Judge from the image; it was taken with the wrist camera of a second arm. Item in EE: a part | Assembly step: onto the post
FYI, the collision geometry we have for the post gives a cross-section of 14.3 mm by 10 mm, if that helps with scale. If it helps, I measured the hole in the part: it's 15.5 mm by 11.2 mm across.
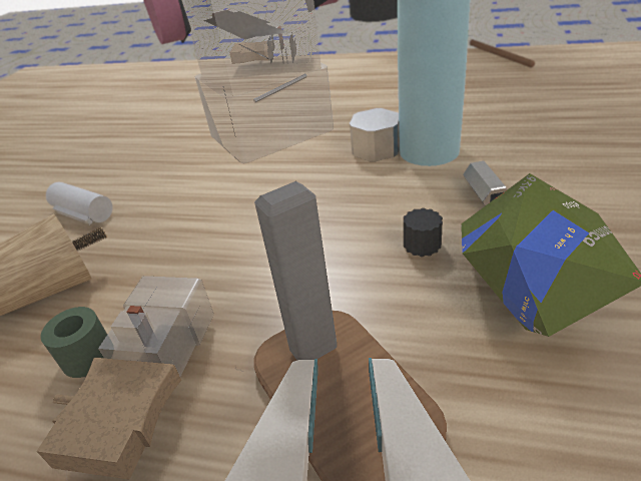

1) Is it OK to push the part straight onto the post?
Yes. It's lined up and straight, so slide it straight on.

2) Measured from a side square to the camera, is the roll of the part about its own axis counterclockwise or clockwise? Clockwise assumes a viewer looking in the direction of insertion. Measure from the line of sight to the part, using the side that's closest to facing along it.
counterclockwise
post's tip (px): (283, 192)
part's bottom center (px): (271, 132)
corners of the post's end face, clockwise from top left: (259, 195), (295, 180), (308, 190), (271, 206)
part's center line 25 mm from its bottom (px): (250, 21)
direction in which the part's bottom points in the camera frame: [0.11, 0.78, 0.61]
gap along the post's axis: 16.9 mm
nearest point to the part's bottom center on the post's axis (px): (272, 133)
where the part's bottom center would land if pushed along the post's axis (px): (282, 192)
